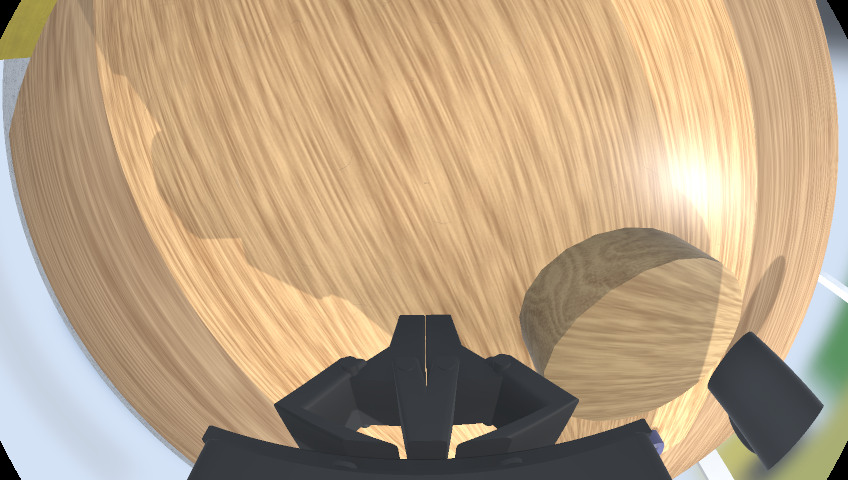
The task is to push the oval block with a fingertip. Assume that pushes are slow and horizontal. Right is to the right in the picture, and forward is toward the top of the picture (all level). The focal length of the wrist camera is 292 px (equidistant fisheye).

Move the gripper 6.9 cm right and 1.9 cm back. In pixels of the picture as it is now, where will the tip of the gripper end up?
(582, 361)

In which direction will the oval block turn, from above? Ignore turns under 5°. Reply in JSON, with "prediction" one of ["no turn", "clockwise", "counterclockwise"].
{"prediction": "counterclockwise"}

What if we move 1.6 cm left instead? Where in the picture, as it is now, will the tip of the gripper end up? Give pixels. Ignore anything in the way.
(382, 339)

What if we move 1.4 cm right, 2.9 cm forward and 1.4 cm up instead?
(479, 289)
